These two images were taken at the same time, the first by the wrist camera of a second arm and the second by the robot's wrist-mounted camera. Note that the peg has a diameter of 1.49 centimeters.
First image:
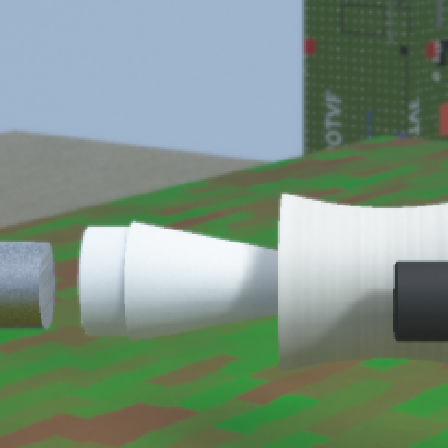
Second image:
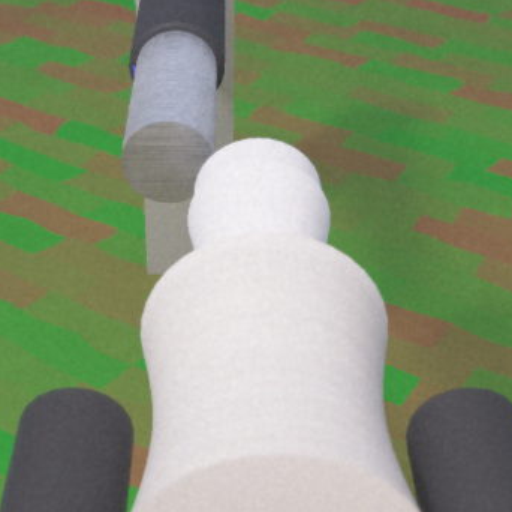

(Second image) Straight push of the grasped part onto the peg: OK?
No. Shift the grasped part 14.1 mm to the left and 2.4 mm toward the viewer. Then push it straight on.
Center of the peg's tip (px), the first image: (46,285)
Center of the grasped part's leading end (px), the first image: (87,281)
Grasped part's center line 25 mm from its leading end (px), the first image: (227,282)
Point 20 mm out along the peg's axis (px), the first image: (164,286)
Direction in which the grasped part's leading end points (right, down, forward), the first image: [-1.00, -0.01, 0.01]
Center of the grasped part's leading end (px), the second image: (257,193)
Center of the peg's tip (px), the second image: (168,163)
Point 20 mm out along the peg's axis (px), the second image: (161,233)
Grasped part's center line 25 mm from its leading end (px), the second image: (262,289)
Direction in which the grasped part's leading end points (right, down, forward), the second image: [0.00, -0.49, 0.87]
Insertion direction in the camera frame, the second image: [0.00, -0.49, 0.87]
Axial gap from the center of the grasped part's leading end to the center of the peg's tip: 4.6 mm
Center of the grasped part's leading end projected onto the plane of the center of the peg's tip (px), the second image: (257,178)
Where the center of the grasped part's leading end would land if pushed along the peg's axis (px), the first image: (62,281)
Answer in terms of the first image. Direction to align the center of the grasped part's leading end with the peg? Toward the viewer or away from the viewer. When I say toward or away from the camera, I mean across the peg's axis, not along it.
Toward
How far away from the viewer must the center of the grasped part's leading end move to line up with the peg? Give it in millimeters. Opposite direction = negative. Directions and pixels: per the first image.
-14.3
